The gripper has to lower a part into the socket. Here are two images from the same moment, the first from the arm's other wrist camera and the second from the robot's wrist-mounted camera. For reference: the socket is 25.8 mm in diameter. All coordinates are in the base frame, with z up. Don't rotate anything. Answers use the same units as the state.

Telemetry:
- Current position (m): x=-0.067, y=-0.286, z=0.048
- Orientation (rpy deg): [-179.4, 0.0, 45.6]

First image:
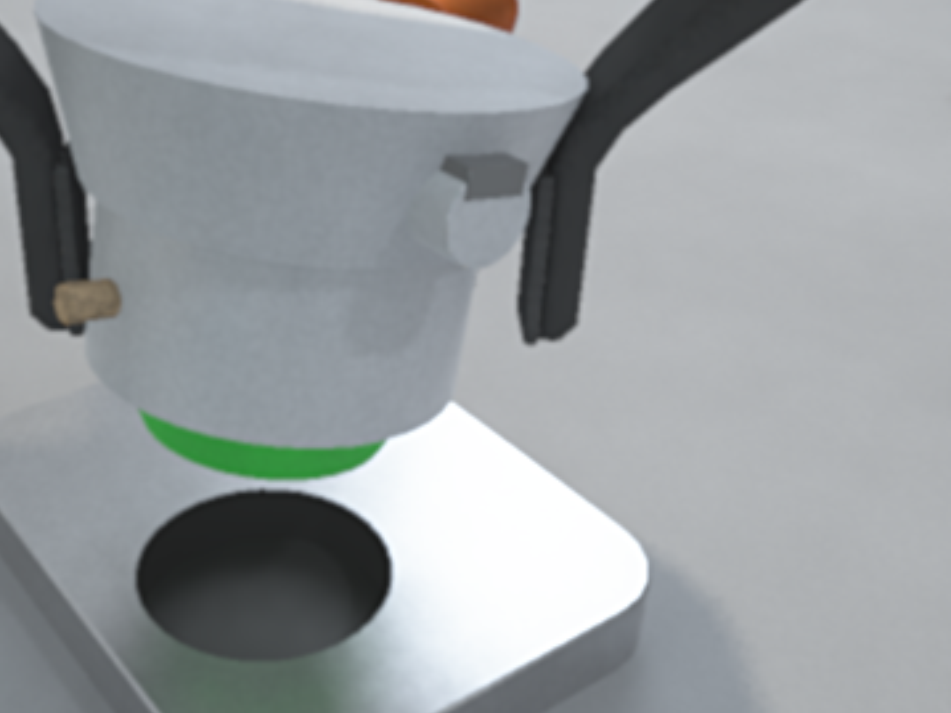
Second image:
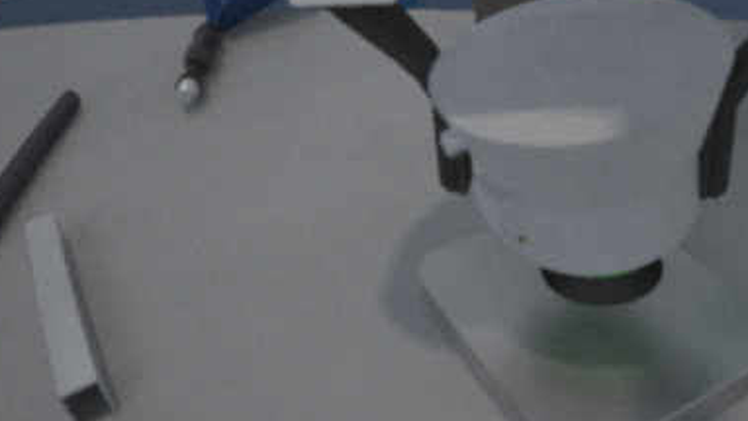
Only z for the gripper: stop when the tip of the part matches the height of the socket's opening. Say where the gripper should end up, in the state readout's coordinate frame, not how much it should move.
x=-0.067, y=-0.286, z=0.034

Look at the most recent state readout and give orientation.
[-179.4, 0.0, 45.6]

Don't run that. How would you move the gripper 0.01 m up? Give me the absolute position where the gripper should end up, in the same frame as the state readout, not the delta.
x=-0.067, y=-0.286, z=0.058
